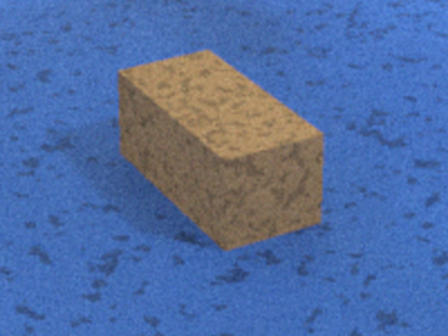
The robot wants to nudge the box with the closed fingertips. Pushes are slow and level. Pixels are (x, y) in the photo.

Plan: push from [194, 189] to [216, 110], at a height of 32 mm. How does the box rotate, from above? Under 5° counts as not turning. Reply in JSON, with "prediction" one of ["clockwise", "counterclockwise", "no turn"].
{"prediction": "counterclockwise"}
